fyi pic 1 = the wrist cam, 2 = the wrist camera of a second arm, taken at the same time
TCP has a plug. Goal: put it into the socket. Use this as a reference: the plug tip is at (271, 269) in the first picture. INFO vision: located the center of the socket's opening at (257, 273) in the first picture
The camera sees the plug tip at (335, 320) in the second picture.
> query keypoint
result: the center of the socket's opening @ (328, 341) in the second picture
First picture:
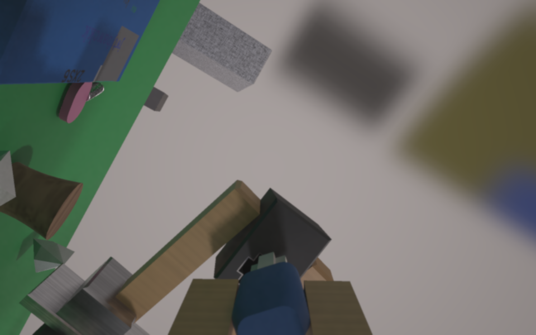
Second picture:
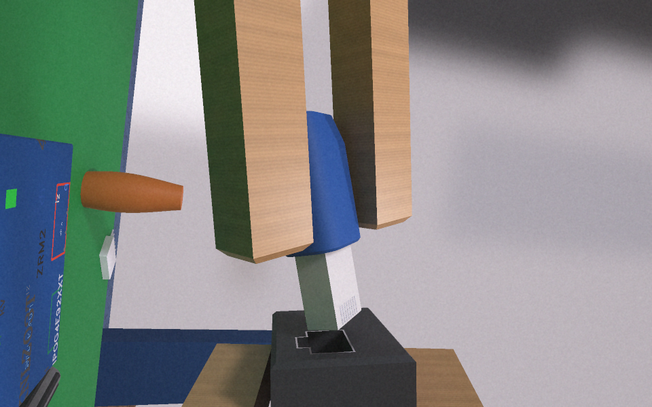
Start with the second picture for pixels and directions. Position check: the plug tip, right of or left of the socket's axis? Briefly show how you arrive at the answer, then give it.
Tip at (335, 320), socket at (328, 341)
Gap along the axis ≈ 2.5 mm
Pushed straight in, it lands at (336, 333)
Its miss has a component of 7.7 px right
Scale that way ≈ 5.1 px/mm
Offset = 7.7 / 5.1 = 1.5 mm
Answer: right
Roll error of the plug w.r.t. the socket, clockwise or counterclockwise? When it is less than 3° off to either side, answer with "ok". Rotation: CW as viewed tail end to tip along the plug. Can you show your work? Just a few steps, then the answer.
Across its tip, its midline runs from (317, 320) to (355, 320)
Matched to the socket, that would run from (314, 325) to (357, 316)
So it's rolled about 34° clockwise
Answer: clockwise
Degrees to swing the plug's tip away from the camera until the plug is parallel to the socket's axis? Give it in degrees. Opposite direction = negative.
-1
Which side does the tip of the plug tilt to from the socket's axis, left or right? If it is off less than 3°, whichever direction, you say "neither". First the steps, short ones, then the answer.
Tip at (335, 320)
30 mm back along its center line: (311, 174)
If it were straight, that would be at (334, 172)
The difference has a component of 23.3 px left
At about 4.96 px/mm, that's 23.3 / 4.96 = 4.7 mm
Its tail end leans asin(4.7 / 30) = 9° that way, so its tip points right
Answer: right
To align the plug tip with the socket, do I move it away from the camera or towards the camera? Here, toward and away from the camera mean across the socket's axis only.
towards
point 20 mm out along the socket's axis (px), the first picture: (262, 304)
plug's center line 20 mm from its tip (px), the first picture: (271, 293)
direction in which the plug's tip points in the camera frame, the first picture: [0.01, -0.02, 1.00]
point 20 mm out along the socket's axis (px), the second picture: (327, 236)
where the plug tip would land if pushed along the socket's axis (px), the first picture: (270, 266)
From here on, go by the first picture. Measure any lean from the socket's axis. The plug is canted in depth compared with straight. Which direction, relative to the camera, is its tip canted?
Away from the camera
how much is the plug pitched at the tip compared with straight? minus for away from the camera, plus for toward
-7°
